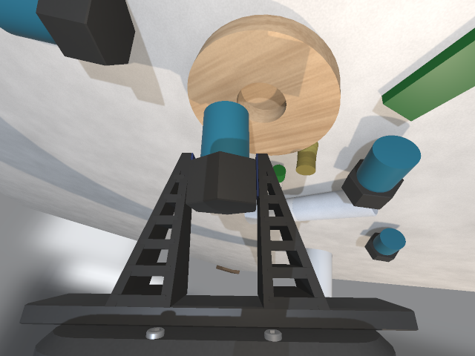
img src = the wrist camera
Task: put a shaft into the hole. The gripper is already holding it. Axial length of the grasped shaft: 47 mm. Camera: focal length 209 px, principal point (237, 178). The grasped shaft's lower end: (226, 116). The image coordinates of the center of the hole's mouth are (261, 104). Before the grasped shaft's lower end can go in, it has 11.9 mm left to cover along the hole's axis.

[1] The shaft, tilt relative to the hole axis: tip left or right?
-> left
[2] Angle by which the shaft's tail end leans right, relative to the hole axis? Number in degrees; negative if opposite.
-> +13
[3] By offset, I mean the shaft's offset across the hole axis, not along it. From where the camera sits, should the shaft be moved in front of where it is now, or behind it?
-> in front
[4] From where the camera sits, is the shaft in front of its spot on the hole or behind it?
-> behind
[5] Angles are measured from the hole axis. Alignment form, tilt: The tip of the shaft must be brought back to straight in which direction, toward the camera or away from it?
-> The tip must be brought back 7° away from the camera.
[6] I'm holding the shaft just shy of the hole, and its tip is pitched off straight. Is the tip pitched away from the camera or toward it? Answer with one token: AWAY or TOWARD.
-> TOWARD
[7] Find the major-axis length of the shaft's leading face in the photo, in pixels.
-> 45
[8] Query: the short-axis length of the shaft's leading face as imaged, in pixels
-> 28
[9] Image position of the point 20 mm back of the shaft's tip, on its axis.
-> (225, 151)
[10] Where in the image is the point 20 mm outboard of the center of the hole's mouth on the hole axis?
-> (253, 133)
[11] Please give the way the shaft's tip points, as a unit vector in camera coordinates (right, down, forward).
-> [0.01, -0.94, 0.34]
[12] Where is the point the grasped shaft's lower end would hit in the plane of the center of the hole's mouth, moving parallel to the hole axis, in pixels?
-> (232, 100)
